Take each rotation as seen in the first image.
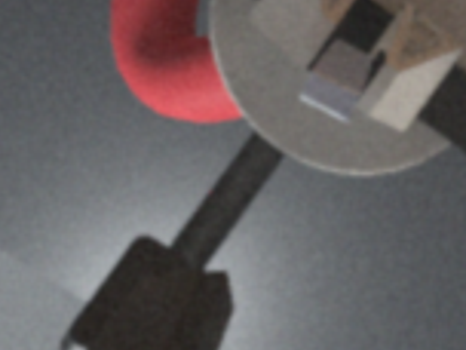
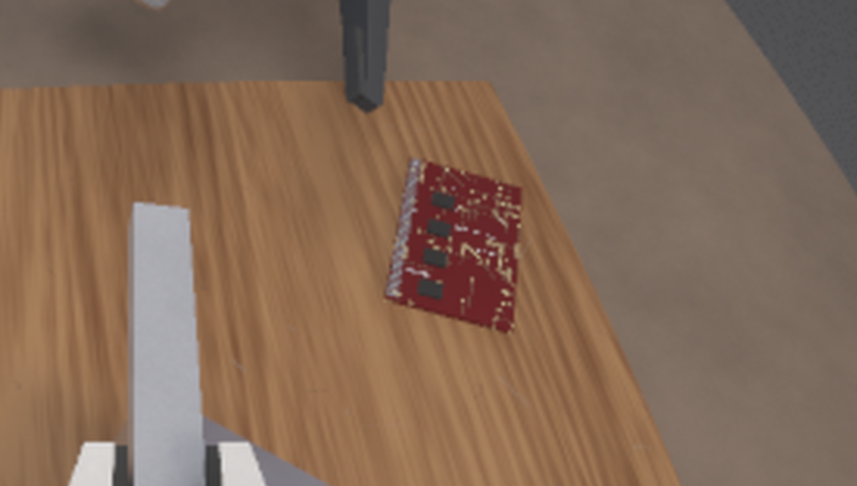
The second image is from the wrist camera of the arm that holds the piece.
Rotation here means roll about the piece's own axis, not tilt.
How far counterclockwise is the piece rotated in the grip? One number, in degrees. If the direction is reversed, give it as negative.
9
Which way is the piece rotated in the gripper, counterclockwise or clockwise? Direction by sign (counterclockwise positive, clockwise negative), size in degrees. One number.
9
